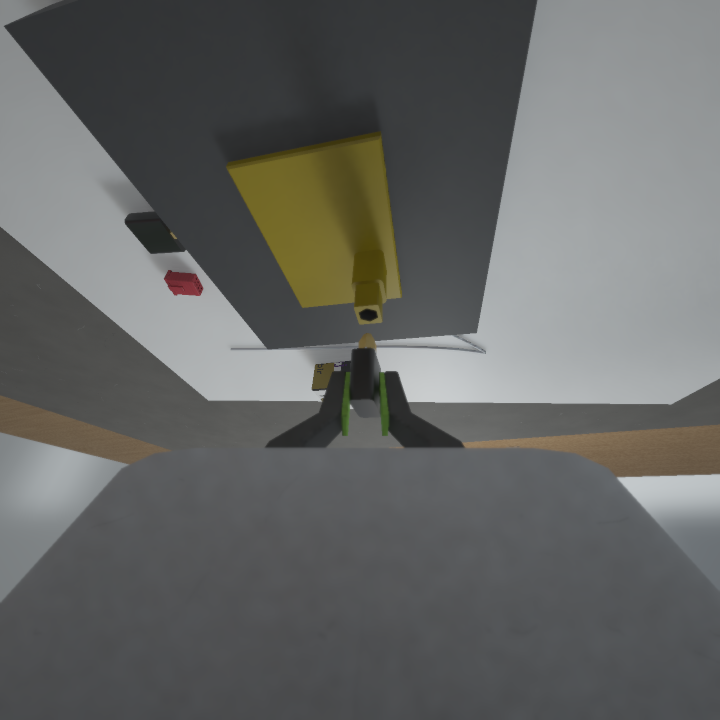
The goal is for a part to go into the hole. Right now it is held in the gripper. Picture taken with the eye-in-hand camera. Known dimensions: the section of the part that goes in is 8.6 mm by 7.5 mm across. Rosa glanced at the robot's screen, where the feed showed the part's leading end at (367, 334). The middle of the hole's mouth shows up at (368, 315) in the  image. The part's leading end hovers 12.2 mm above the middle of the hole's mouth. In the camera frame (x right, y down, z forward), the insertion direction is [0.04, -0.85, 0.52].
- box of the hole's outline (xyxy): [358, 308, 378, 321]
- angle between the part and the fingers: 36°
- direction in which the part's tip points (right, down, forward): [0.03, -0.90, 0.44]
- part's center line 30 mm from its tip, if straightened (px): (365, 394)
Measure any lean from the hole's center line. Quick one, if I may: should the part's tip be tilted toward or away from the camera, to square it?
Away
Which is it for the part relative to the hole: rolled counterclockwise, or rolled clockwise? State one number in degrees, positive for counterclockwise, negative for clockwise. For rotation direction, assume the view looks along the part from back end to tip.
-1
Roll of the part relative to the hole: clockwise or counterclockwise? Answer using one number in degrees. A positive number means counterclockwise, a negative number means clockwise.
-1
